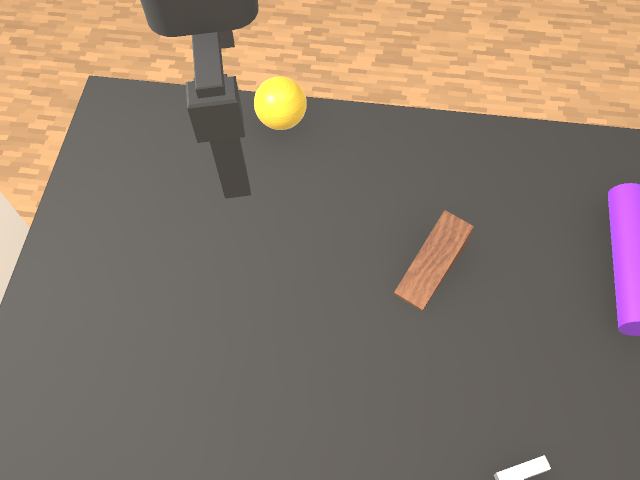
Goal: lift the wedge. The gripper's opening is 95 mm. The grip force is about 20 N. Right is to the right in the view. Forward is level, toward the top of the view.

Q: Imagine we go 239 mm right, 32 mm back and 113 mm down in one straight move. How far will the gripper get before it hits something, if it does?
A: All the way
